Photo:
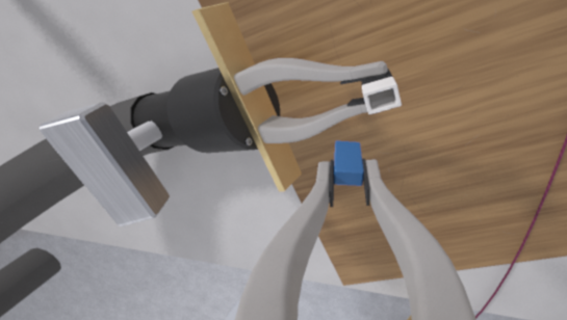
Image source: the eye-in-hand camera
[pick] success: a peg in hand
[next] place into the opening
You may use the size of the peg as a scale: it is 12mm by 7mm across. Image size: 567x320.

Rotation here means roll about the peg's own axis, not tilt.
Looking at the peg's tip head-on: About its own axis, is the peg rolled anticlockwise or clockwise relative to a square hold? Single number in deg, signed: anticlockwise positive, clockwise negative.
6.6

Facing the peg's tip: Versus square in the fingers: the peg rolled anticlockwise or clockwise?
Anticlockwise
